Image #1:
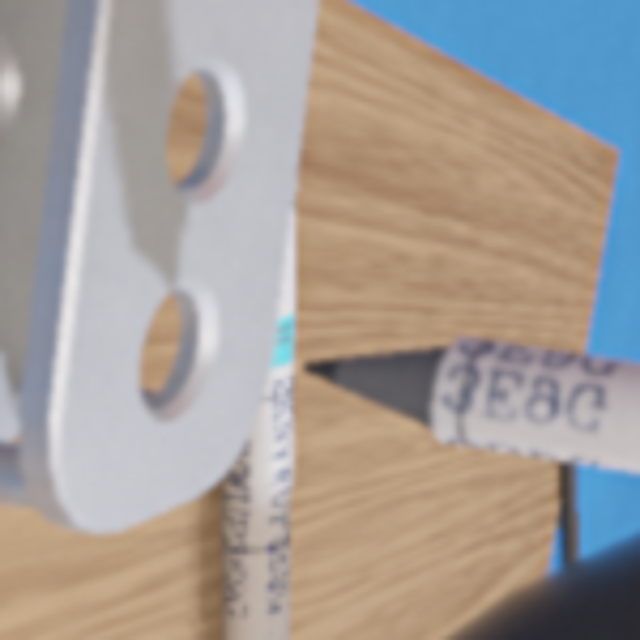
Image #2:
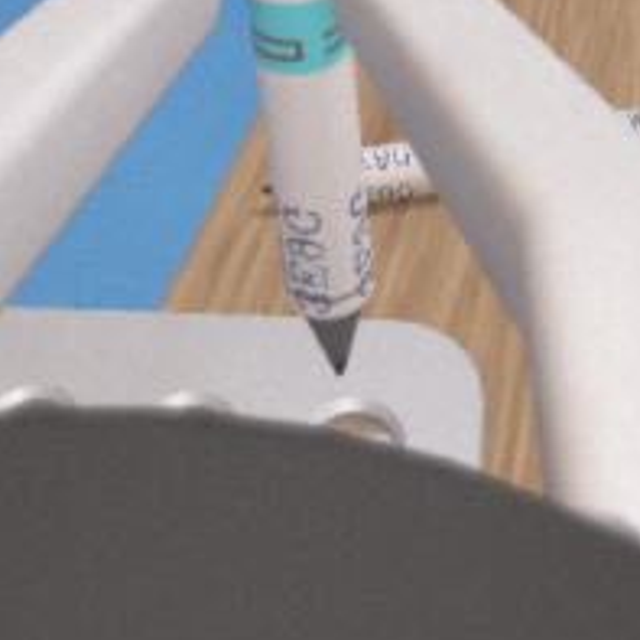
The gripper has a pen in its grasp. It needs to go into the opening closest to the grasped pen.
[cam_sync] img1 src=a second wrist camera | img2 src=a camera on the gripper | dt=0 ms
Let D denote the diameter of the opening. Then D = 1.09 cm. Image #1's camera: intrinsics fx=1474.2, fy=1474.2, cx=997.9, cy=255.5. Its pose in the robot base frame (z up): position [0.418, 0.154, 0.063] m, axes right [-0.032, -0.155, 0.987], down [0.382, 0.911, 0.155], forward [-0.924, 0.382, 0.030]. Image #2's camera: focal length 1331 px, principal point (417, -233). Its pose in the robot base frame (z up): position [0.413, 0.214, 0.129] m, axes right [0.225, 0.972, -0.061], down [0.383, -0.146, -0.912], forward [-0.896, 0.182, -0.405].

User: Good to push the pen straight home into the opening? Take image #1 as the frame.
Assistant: Yes. It's lined up and straight, so push it straight in.
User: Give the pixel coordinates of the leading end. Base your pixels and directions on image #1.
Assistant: (305, 366)
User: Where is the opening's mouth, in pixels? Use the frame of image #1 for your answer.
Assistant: (180, 350)
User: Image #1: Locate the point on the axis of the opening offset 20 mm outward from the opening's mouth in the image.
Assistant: (405, 385)
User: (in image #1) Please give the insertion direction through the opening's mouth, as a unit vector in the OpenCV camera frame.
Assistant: [-0.99, -0.16, -0.03]
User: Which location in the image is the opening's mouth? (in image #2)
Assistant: (350, 444)
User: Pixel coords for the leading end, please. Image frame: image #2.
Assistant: (340, 373)
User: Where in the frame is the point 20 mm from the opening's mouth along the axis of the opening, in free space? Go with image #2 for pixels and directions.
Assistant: (335, 314)
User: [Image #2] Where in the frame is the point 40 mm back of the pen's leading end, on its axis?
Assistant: (306, 80)
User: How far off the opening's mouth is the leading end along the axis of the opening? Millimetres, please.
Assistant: 11 mm
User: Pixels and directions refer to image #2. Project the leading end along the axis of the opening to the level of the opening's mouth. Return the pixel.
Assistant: (348, 442)
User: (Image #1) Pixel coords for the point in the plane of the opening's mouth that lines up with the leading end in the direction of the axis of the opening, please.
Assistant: (181, 347)
